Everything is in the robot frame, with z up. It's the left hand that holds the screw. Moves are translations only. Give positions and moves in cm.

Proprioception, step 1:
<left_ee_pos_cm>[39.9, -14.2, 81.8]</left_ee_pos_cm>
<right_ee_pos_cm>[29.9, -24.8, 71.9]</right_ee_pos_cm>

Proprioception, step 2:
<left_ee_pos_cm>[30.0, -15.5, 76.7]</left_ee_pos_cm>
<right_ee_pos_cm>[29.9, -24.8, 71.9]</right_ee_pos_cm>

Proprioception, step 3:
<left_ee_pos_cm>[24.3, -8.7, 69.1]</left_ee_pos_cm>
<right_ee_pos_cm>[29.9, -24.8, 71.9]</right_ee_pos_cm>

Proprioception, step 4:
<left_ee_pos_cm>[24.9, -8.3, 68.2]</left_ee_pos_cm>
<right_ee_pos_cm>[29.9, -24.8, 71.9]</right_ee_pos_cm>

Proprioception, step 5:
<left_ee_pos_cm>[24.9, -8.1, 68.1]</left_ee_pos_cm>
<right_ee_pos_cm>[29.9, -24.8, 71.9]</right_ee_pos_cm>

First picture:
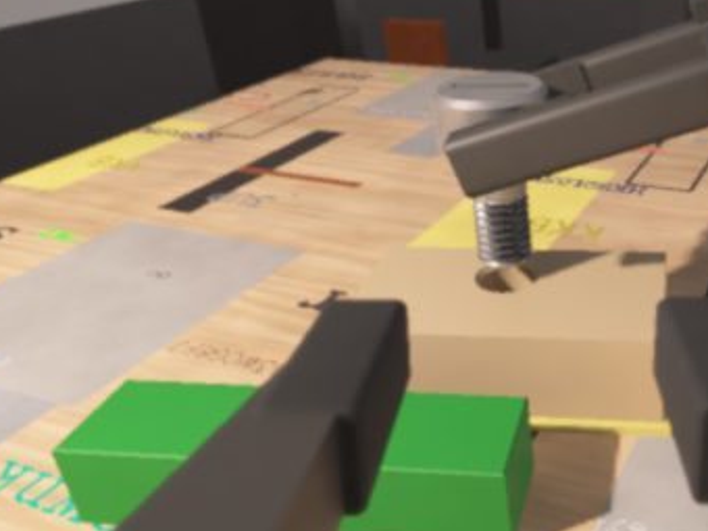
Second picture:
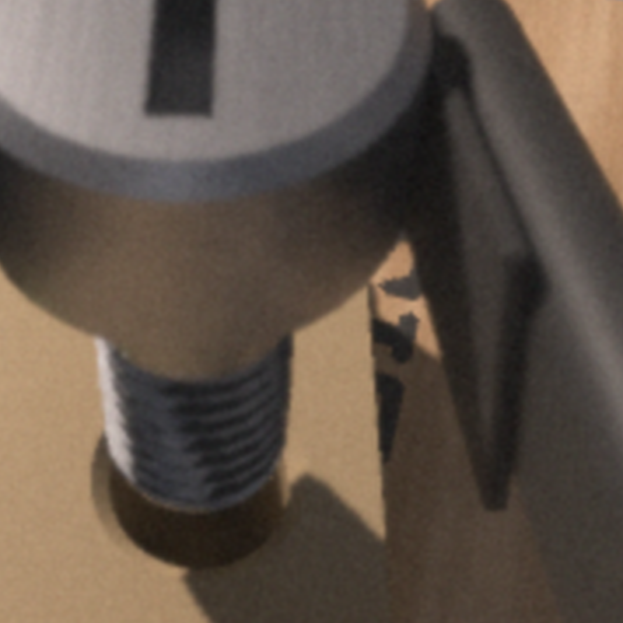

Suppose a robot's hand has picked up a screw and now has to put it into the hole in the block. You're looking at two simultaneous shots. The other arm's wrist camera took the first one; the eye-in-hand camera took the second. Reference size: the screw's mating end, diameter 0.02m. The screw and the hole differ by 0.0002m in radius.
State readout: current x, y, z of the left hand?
[24.9, -8.1, 68.1]

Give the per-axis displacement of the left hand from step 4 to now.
[0.0, 0.2, -0.1]
